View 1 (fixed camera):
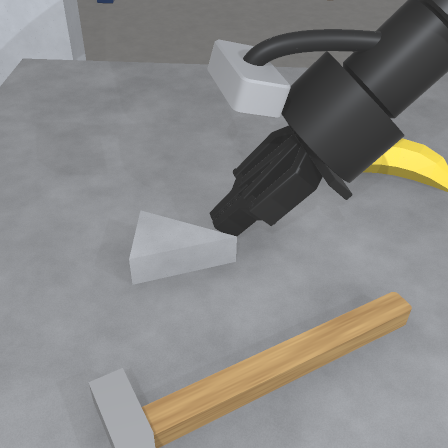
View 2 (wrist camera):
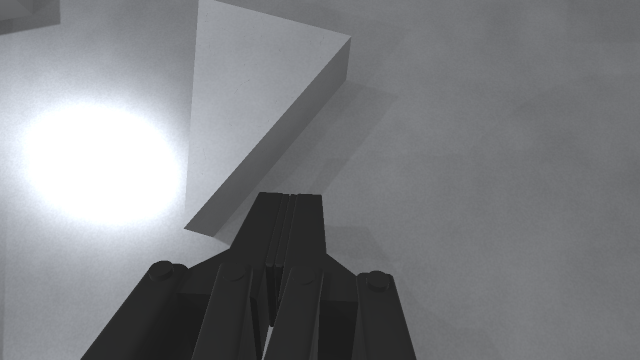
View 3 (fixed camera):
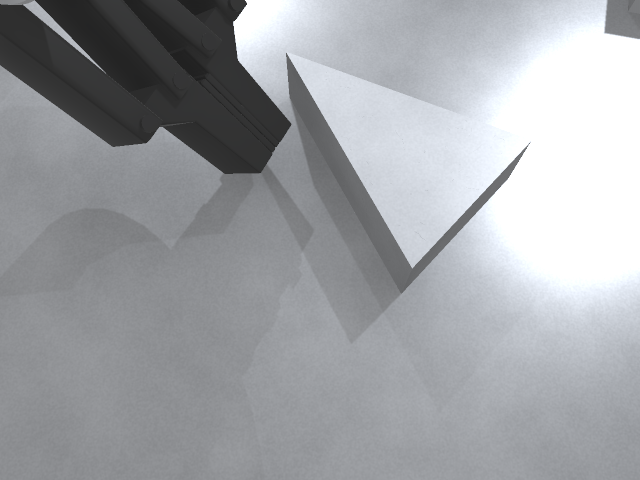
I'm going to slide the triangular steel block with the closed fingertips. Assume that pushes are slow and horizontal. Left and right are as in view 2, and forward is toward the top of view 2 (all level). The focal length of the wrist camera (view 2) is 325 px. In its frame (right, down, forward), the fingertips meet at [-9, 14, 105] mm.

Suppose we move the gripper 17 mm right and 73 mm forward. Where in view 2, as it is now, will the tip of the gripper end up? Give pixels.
[339, 31]

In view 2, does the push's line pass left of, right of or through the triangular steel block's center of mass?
Right of it

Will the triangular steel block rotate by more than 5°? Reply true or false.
true

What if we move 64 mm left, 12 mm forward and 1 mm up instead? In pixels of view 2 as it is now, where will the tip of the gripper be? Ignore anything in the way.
[98, 186]

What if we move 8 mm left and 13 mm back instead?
[262, 262]

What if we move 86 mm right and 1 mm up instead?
[562, 221]

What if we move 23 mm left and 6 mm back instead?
[219, 239]
